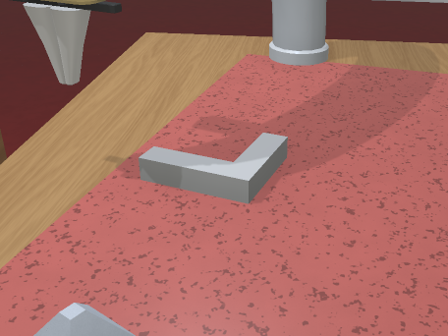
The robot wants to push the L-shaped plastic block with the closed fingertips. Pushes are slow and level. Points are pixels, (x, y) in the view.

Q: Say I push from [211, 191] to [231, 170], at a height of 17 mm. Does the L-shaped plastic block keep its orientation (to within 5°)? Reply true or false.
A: false
